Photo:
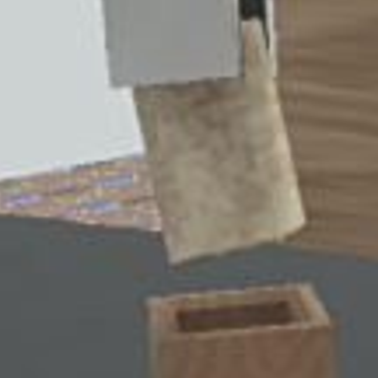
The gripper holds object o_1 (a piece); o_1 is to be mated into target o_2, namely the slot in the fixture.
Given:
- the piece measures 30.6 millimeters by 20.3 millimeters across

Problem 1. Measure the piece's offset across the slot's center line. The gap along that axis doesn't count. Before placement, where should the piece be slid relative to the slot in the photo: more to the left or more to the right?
It should be slid more to the left.
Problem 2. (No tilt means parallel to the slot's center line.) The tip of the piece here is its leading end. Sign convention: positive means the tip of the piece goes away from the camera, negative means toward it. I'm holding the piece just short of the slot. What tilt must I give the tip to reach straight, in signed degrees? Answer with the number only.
6
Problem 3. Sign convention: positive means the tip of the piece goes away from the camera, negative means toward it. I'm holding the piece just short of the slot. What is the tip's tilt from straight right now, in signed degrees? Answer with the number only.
-6
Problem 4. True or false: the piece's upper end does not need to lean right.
false
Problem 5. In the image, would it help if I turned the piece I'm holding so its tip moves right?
No
